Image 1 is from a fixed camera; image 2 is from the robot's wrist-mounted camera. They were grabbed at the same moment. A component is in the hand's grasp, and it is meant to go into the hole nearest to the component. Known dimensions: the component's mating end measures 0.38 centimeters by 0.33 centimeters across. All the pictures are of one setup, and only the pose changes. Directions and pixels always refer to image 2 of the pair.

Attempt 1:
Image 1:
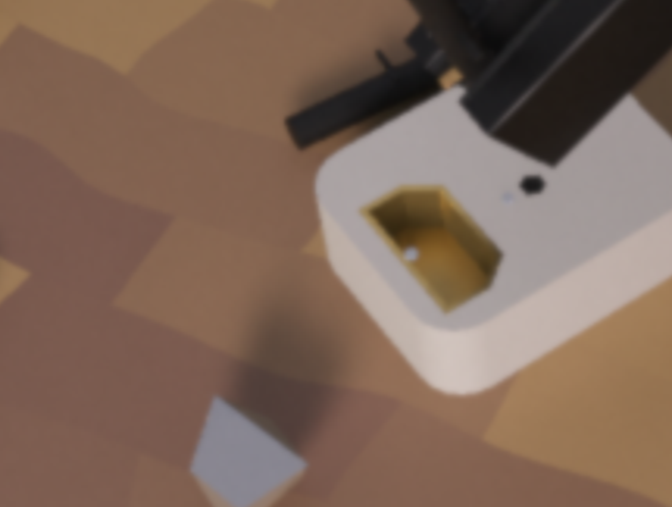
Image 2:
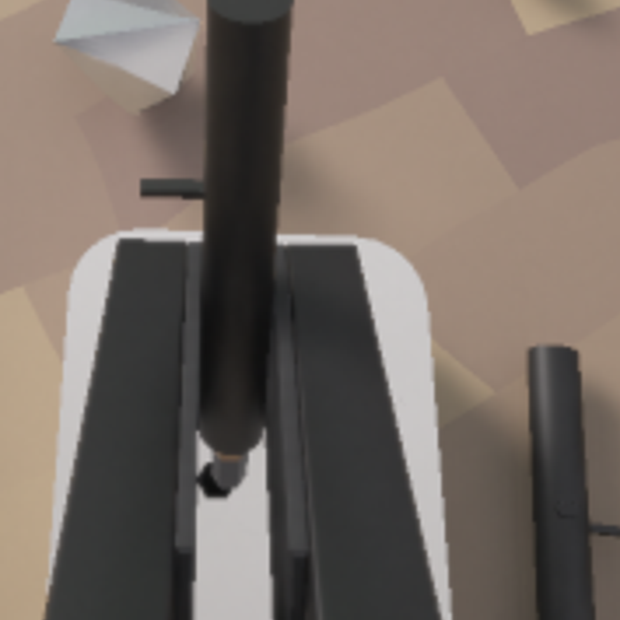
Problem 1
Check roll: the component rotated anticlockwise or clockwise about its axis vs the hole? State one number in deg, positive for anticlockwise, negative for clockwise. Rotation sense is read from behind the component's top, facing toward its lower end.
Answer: -1
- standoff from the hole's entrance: 7.4 mm

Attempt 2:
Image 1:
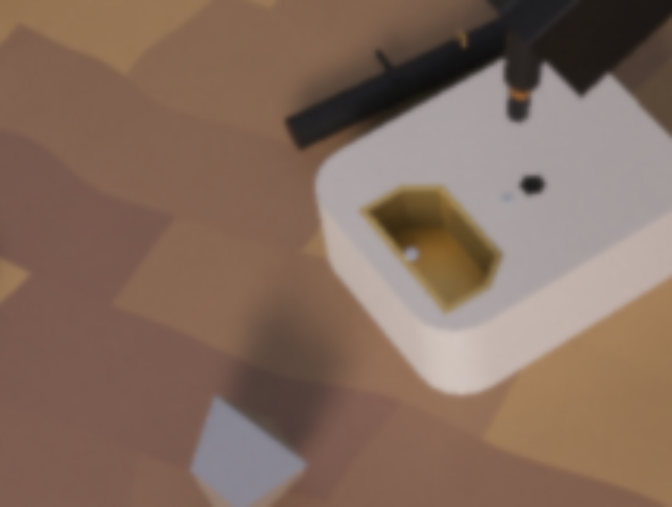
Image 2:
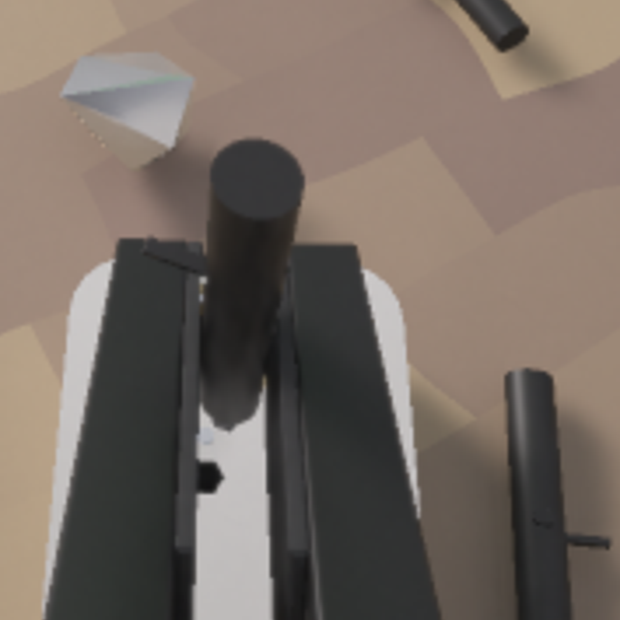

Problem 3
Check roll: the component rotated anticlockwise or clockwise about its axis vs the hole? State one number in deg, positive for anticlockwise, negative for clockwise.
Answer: -19
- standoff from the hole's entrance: 15.7 mm

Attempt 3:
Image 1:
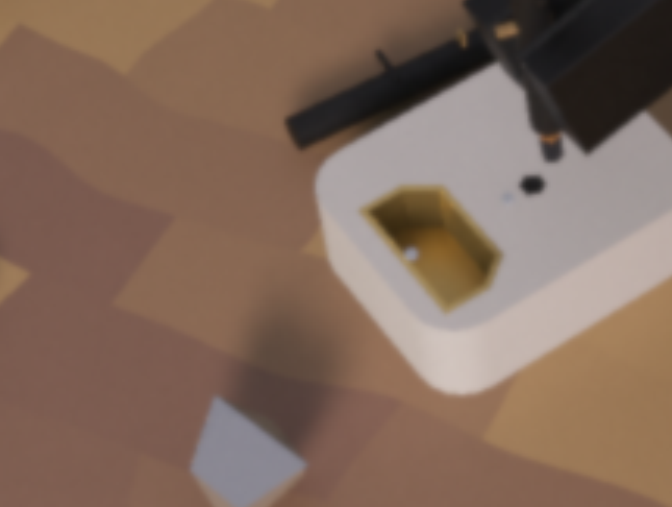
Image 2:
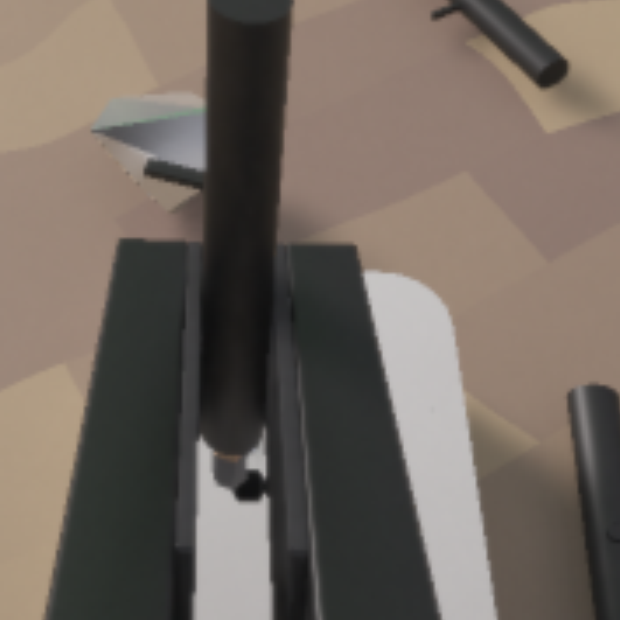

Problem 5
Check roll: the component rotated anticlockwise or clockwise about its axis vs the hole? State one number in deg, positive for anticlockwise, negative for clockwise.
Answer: -17
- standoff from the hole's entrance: 7.2 mm

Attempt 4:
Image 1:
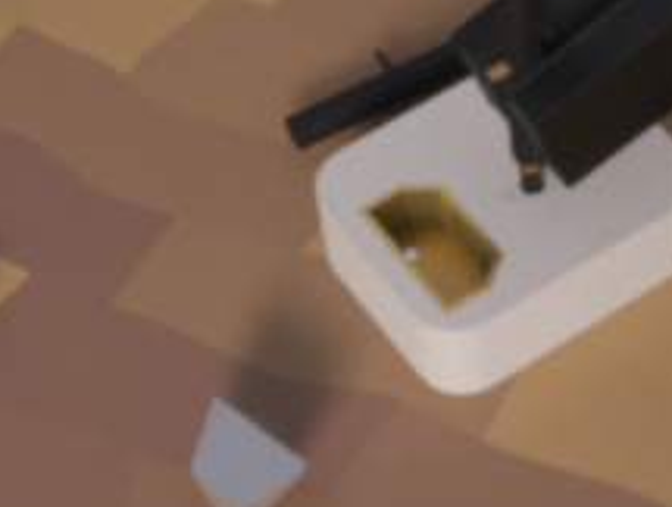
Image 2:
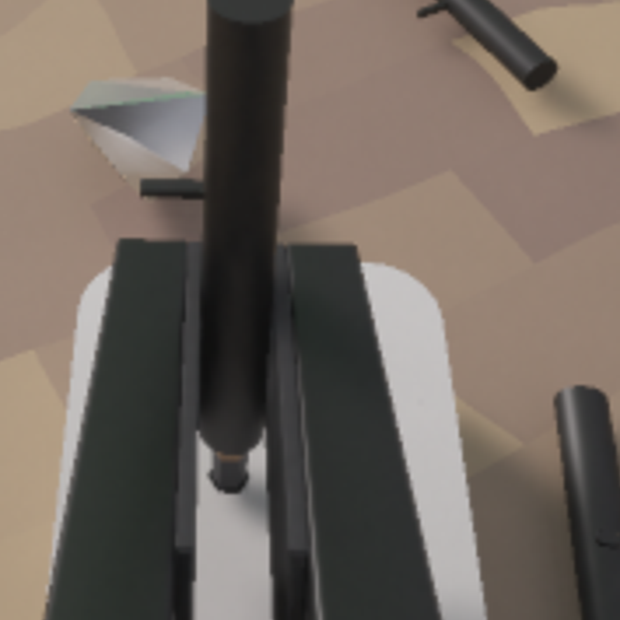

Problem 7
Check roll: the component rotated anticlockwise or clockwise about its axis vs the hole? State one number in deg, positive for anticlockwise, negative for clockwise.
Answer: 0
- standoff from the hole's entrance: 0.2 mm

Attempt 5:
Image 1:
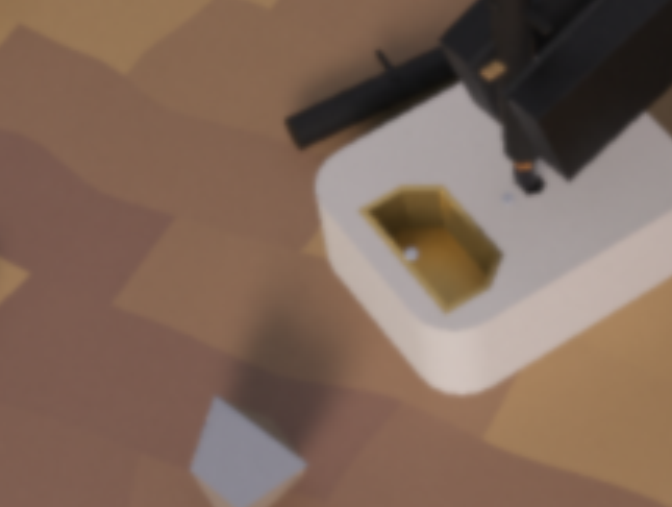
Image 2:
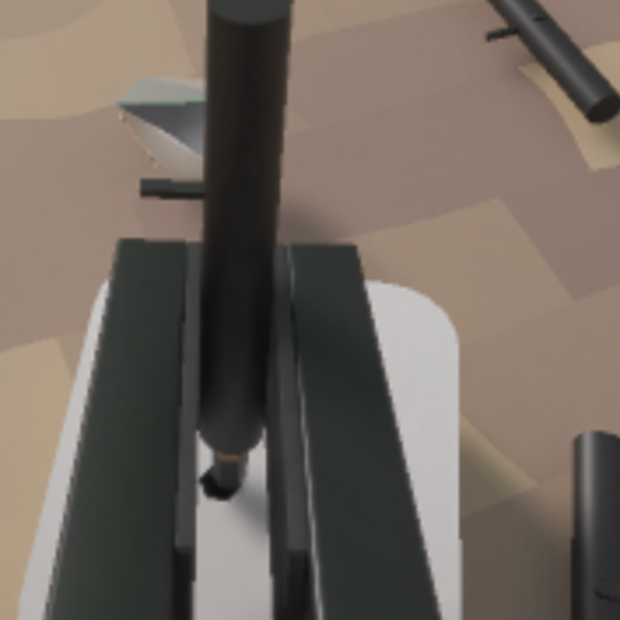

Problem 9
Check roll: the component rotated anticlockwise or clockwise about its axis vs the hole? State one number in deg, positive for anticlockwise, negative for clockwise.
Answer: 7
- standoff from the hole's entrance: 0.6 mm

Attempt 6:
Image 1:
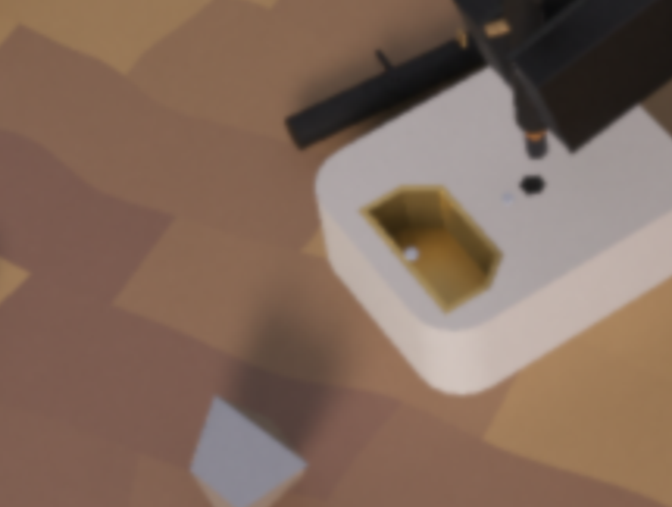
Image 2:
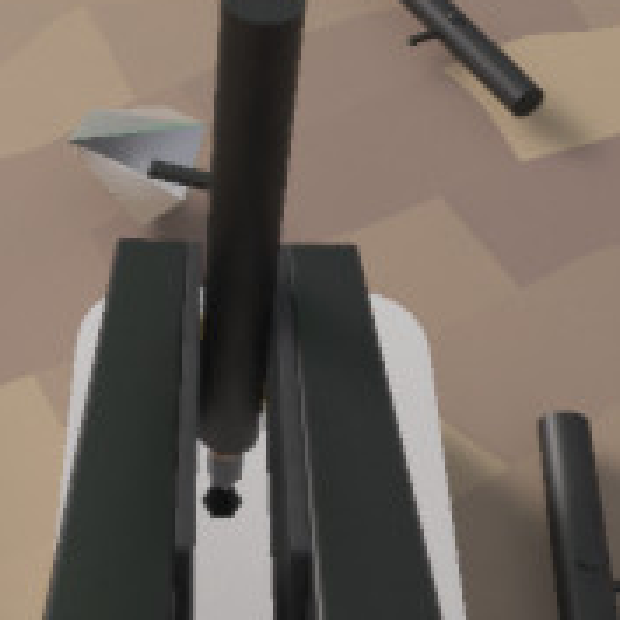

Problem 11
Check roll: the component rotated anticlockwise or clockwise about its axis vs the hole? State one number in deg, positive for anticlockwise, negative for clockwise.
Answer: -15
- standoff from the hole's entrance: 7.2 mm
